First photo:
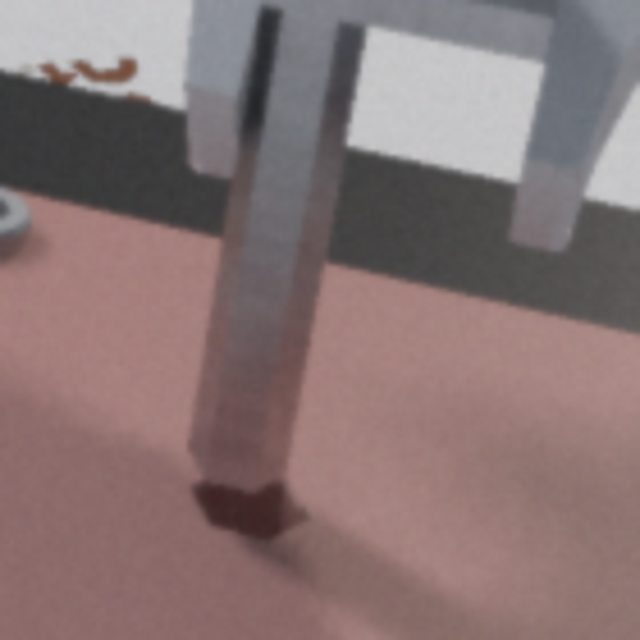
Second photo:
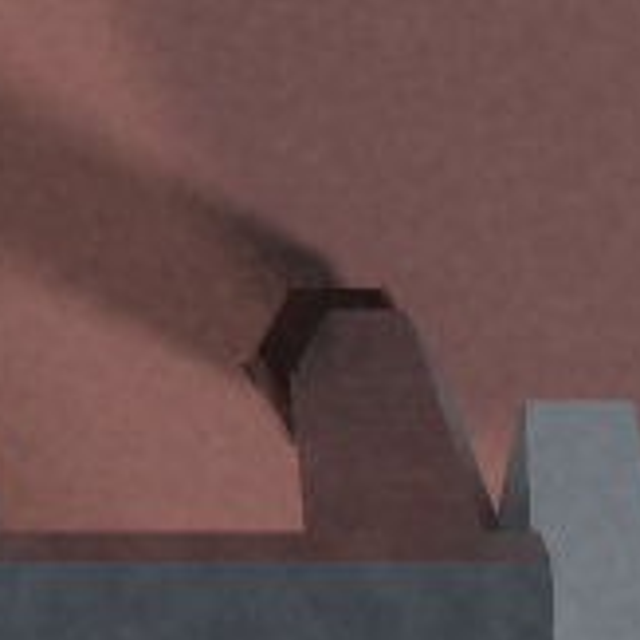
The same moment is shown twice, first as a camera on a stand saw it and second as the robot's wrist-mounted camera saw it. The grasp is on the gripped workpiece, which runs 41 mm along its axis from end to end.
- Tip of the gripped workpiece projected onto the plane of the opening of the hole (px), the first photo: x=230, y=497
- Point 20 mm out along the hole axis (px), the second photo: x=356, y=474
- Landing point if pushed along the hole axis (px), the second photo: x=364, y=363
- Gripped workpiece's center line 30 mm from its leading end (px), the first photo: x=303, y=82

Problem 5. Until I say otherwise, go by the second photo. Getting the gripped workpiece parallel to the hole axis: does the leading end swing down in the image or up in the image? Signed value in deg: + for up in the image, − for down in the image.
0.0

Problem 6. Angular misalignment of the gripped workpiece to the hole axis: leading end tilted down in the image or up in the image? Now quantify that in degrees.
0.0°
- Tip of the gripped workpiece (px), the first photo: x=235, y=465
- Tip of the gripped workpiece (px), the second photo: x=367, y=376

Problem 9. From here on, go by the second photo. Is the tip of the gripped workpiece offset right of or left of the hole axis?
Right

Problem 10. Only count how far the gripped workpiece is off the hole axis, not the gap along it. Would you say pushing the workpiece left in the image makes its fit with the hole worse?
No

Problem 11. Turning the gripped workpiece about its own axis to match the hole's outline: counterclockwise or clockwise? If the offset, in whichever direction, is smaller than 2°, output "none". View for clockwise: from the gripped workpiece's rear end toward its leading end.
none
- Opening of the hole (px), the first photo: x=249, y=502

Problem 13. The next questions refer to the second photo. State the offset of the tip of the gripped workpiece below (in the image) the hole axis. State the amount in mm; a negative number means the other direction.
0
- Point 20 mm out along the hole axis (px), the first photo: x=292, y=254
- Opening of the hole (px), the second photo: x=335, y=364
